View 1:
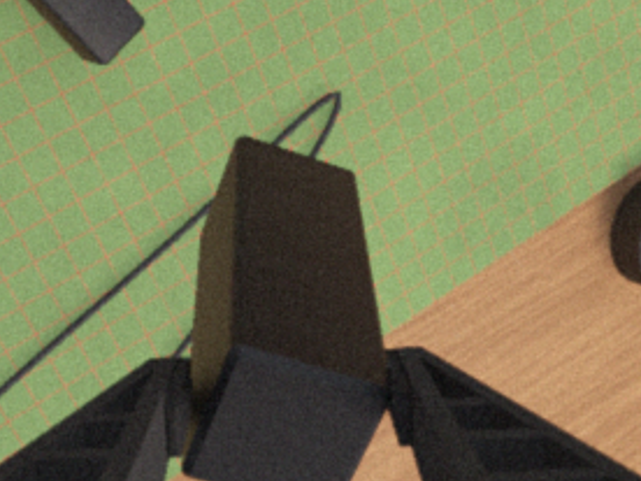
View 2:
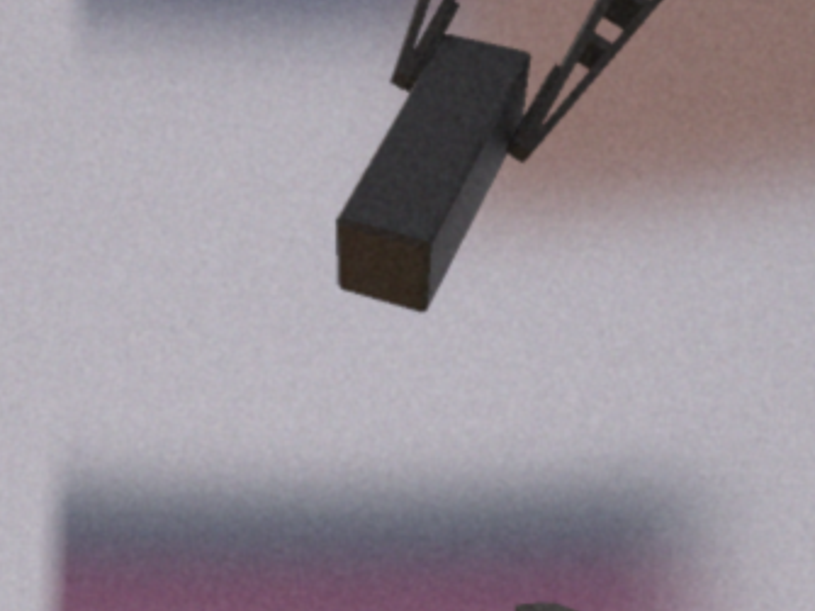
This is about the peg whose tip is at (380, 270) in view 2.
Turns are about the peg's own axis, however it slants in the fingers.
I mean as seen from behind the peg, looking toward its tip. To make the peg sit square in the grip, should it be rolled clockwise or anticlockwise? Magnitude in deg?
anticlockwise, 22 degrees
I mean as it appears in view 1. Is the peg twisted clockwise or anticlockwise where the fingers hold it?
clockwise
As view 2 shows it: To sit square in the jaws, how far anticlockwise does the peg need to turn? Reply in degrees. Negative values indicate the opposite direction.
-22
